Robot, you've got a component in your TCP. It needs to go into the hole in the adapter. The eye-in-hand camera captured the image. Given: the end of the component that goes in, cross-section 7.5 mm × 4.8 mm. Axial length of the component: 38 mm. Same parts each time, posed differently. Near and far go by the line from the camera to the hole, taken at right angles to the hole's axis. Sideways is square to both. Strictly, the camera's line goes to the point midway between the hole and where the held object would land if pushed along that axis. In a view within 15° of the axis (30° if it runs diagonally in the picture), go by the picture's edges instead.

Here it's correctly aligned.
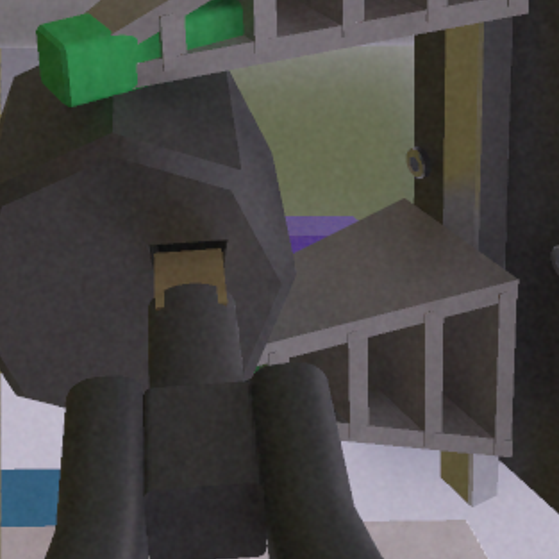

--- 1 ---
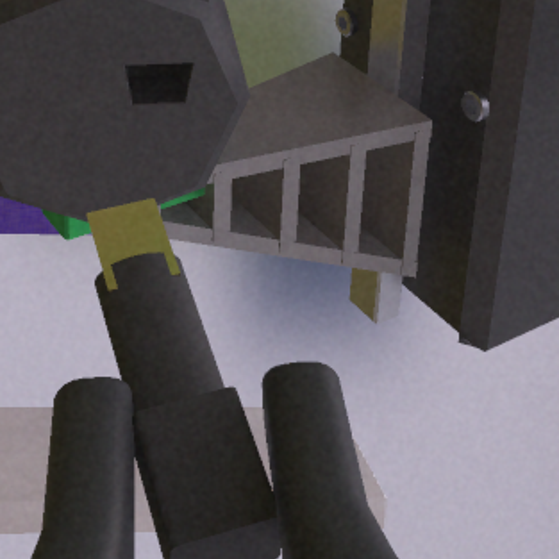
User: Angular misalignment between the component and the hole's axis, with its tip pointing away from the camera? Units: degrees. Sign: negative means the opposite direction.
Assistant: -16

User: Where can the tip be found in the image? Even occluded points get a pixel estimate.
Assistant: (120, 219)

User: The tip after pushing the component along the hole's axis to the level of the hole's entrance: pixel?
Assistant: (110, 88)

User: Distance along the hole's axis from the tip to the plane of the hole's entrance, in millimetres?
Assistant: 28.4 mm

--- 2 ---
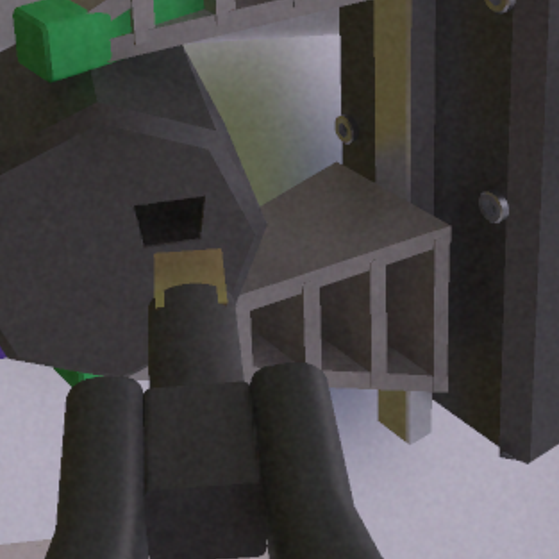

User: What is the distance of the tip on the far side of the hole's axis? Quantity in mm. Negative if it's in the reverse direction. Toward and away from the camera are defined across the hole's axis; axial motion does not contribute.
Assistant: -1.3

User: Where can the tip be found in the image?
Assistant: (188, 268)

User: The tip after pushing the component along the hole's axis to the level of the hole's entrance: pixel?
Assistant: (172, 212)

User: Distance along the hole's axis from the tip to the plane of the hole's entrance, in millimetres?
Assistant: 12.3 mm

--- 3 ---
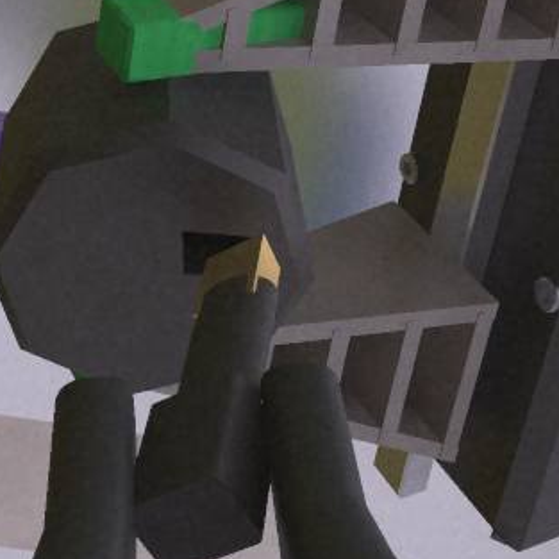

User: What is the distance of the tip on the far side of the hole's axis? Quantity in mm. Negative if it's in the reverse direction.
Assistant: -1.5

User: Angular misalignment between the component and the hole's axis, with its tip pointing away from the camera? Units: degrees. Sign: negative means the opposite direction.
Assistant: 3

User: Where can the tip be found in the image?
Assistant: (246, 260)

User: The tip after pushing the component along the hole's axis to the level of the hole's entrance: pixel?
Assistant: (244, 242)

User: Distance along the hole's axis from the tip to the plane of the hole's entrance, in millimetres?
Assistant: 3.4 mm

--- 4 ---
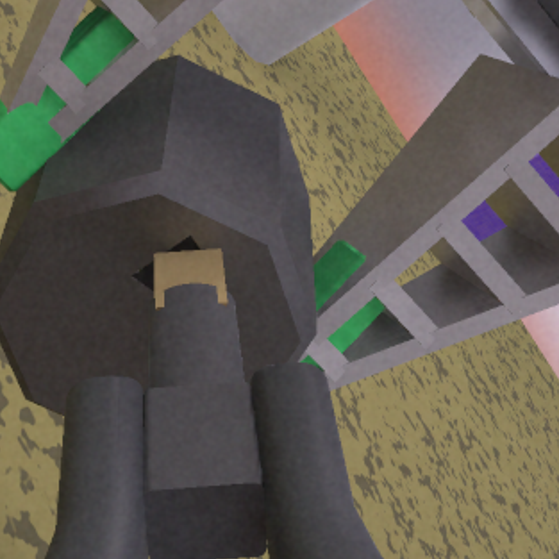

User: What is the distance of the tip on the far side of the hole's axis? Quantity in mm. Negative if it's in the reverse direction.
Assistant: -1.3

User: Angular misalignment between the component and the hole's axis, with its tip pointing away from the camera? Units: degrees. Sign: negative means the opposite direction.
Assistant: 2

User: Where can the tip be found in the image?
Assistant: (188, 268)

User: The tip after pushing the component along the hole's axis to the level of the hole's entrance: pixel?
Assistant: (189, 265)

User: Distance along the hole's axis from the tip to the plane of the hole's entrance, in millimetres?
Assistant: 0.6 mm

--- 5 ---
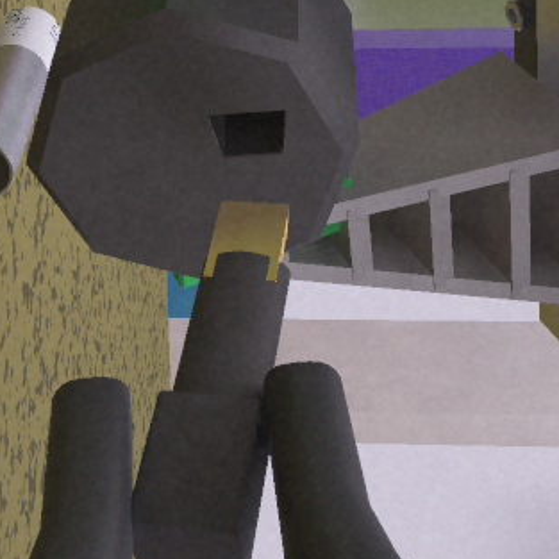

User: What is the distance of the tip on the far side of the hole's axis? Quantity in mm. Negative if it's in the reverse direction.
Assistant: 4.6

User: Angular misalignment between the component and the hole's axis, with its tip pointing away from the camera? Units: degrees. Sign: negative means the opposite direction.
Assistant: -10

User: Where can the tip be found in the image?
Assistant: (258, 216)

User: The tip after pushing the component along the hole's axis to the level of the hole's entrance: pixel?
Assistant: (260, 168)

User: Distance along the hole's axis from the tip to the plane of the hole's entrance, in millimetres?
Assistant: 8.6 mm

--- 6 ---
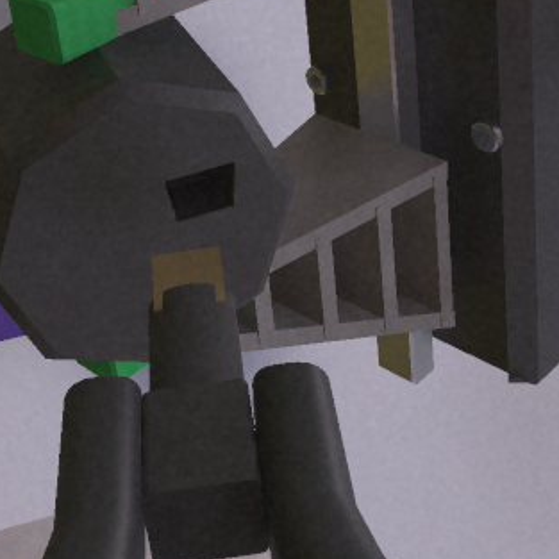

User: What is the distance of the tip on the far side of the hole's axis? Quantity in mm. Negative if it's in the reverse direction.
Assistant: 2.3

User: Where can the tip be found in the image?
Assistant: (189, 268)

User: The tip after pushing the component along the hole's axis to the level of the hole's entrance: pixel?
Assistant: (169, 235)

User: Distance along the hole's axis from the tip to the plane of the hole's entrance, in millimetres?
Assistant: 7.2 mm

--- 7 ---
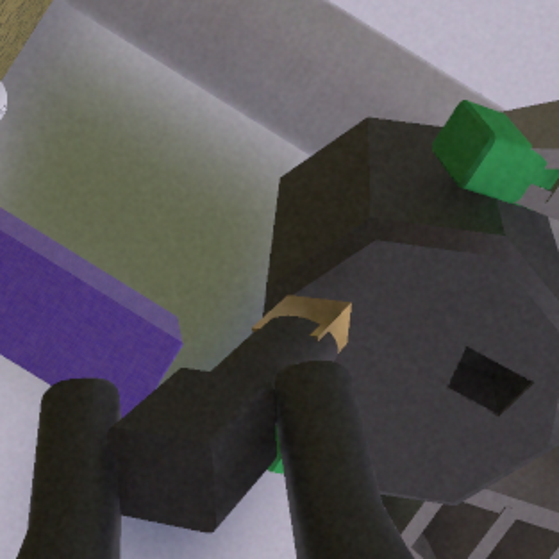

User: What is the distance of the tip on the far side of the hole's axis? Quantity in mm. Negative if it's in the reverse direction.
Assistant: -11.7

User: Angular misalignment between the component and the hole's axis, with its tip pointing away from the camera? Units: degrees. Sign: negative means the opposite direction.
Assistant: 11

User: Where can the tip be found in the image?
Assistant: (321, 318)

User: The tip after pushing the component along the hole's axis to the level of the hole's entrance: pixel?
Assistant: (322, 298)

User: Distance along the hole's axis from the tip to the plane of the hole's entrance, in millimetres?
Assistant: 4.1 mm
